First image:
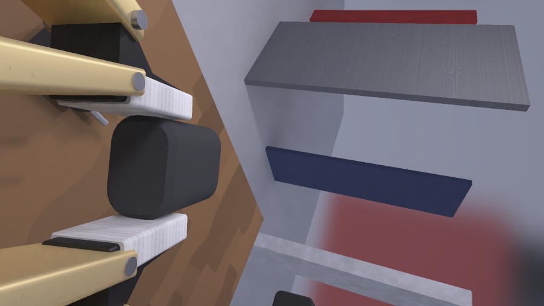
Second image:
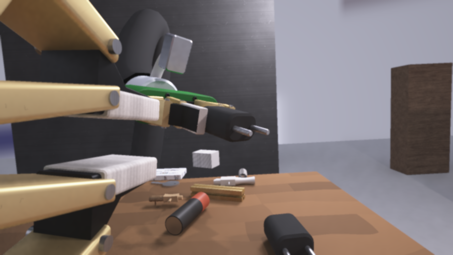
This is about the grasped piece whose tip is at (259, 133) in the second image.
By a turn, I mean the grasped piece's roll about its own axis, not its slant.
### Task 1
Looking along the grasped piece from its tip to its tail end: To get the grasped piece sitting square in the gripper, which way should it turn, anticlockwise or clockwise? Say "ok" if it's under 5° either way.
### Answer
ok
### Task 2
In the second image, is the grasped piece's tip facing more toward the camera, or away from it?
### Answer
toward
